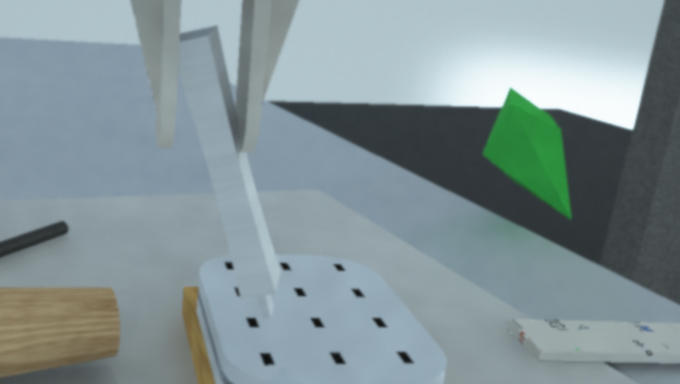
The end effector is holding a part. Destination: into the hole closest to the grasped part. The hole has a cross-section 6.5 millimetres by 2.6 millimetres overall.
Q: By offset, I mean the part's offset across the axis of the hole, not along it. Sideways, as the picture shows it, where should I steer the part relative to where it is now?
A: Further right
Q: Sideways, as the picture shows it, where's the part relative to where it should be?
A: Too far left
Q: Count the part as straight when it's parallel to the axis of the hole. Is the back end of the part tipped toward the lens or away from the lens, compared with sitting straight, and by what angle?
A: Toward the lens, 6°
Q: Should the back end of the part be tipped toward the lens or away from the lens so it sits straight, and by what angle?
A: Away from the lens, 6°
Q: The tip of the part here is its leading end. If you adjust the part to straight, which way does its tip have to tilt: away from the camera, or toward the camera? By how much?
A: Toward the camera, 6 degrees
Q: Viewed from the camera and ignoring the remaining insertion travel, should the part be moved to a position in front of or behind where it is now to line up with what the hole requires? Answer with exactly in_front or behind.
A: in_front
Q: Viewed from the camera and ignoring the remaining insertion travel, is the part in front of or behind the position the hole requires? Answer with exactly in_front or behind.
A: behind
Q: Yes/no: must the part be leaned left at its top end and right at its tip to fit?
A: no
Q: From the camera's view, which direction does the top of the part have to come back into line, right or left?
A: Right
